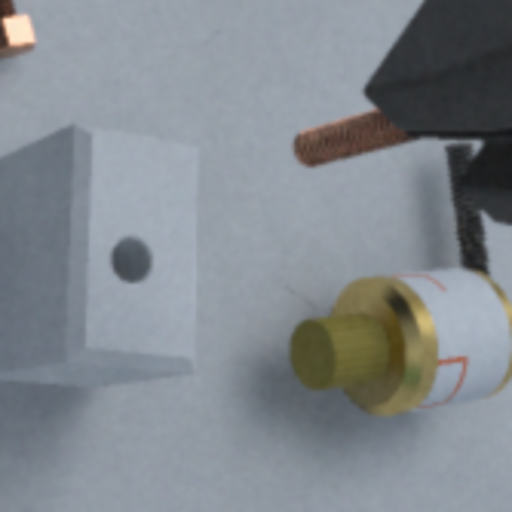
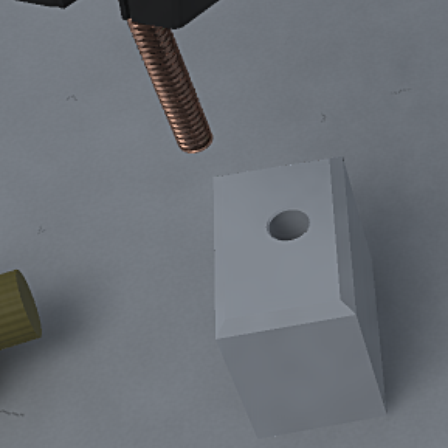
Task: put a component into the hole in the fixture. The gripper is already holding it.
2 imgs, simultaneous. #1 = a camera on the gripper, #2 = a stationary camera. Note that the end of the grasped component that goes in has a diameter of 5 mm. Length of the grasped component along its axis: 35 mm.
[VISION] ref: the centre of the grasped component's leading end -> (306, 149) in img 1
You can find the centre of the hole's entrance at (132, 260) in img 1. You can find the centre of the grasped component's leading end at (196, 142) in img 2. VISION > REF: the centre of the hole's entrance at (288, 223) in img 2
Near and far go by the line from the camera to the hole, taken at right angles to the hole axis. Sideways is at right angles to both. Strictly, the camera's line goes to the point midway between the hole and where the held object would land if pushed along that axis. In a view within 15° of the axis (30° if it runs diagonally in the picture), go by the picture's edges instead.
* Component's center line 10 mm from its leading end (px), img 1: (359, 134)
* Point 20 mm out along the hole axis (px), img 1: (212, 237)
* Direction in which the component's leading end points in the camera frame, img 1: [-0.56, 0.19, 0.80]
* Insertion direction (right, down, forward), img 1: [-0.54, 0.23, 0.81]
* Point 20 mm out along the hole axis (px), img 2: (260, 137)
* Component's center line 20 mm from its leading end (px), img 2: (152, 34)
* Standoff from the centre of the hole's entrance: 31.5 mm
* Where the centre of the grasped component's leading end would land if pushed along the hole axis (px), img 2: (248, 280)
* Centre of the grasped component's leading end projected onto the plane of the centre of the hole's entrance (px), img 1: (172, 195)
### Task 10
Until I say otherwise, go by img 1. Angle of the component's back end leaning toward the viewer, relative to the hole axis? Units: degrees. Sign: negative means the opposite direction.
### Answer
-0.5
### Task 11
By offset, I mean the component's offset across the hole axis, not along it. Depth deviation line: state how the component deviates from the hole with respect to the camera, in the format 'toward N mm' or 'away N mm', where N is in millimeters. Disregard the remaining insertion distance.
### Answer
away 10.1 mm
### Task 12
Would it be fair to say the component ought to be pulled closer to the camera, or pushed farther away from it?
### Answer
pulled
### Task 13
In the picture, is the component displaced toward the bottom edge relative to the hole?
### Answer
No
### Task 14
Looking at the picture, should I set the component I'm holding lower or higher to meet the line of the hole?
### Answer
lower
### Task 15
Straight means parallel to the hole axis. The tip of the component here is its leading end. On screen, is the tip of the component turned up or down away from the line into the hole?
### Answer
up
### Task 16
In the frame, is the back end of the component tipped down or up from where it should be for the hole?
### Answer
down
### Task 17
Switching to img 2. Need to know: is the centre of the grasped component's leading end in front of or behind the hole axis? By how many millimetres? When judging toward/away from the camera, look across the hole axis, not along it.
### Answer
In front, 8.9 mm
